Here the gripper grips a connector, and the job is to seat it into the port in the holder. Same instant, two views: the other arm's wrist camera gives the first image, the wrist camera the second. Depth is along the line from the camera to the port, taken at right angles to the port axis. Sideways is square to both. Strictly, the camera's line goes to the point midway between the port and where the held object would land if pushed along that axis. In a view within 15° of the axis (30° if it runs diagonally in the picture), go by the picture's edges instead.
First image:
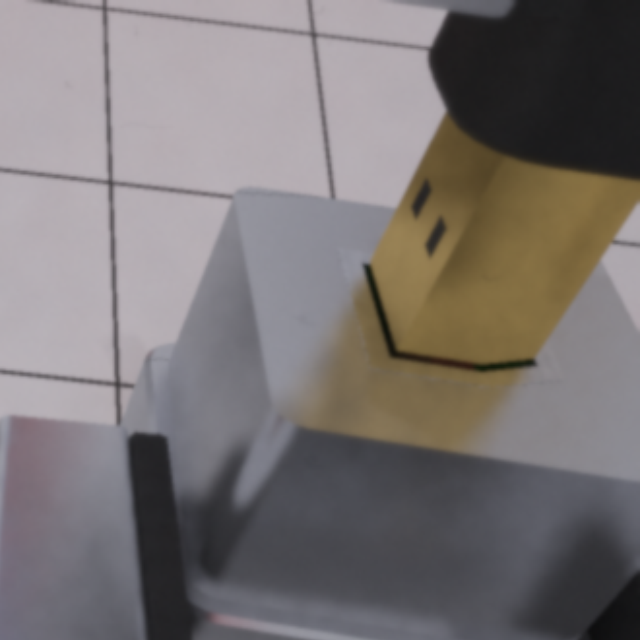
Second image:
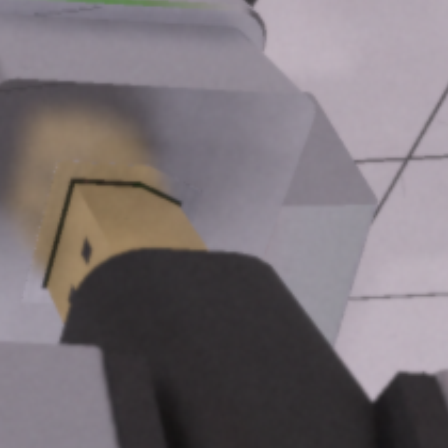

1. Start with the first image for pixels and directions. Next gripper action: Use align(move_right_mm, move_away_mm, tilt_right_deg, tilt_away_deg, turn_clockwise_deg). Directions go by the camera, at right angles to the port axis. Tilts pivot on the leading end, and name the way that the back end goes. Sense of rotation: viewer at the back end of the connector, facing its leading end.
align(0.0, 0.0, 0, 0, 0)
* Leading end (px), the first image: (449, 318)
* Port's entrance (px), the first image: (448, 320)
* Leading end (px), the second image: (113, 238)
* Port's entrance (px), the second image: (112, 237)
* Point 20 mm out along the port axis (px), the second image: (204, 398)
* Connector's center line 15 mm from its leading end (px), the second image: (178, 353)
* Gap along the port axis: 0.2 mm
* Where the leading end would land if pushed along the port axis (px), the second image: (112, 237)
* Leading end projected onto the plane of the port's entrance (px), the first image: (448, 320)
